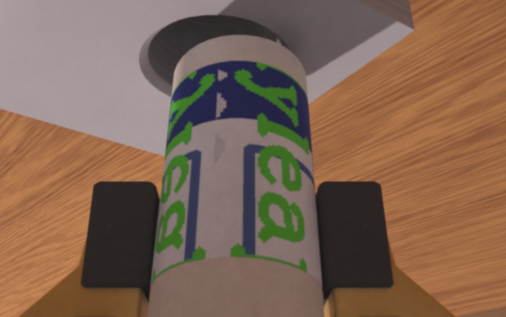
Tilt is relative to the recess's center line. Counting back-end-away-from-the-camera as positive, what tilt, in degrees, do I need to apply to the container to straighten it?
8 degrees
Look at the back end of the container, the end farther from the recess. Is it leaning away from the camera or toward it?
Toward it
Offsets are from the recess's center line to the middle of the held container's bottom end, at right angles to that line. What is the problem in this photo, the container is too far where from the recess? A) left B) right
B
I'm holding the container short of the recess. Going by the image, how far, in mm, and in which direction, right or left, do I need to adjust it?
5 mm, left
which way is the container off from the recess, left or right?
right
